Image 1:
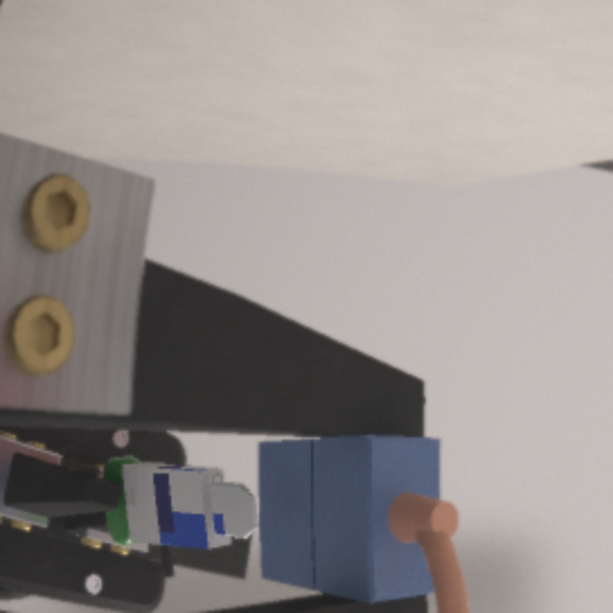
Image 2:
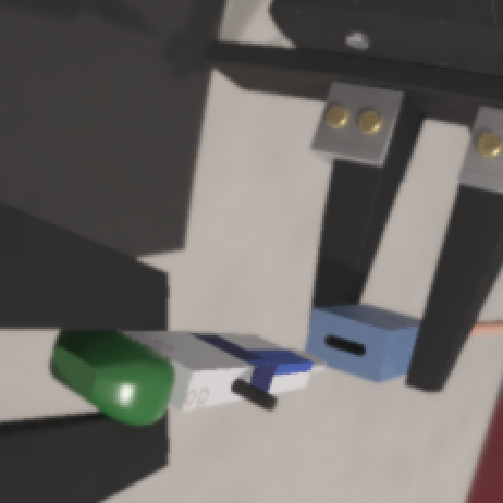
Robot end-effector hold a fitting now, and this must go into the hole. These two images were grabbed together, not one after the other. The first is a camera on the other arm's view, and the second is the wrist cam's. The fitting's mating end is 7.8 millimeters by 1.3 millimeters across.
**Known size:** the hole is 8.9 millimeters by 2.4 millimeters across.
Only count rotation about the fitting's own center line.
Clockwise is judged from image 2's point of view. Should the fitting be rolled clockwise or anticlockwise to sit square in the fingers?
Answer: Anticlockwise
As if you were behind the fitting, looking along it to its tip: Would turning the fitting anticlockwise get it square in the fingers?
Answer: Yes
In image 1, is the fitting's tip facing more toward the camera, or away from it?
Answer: Toward
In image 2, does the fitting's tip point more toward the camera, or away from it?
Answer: Away
